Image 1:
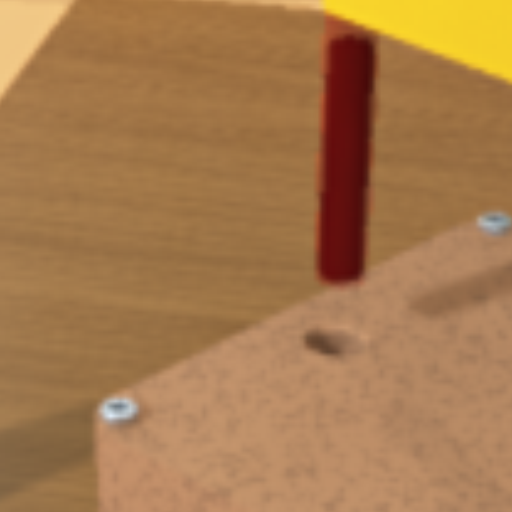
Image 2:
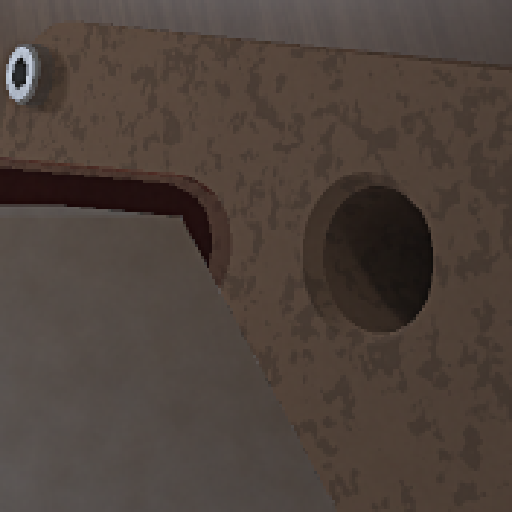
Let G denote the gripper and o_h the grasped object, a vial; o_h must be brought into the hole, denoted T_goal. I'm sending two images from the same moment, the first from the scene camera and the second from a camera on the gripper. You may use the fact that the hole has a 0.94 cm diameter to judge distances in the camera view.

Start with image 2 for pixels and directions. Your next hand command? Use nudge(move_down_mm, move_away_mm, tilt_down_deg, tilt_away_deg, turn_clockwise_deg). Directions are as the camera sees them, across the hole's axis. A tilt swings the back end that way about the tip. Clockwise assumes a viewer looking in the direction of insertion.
nudge(-0.2, 0.1, 0, 0, 0)
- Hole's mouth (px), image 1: [336, 339]
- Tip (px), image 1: [340, 278]
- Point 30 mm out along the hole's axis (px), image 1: [343, 173]
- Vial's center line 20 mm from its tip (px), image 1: [345, 165]
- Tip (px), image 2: [190, 243]
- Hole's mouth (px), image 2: [363, 257]
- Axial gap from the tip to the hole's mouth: 11.4 mm
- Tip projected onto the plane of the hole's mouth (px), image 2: [364, 260]
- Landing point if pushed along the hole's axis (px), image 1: [337, 339]
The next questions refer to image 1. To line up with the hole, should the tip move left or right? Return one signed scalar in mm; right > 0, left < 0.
-0.2
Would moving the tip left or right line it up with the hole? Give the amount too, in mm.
0.2 mm left
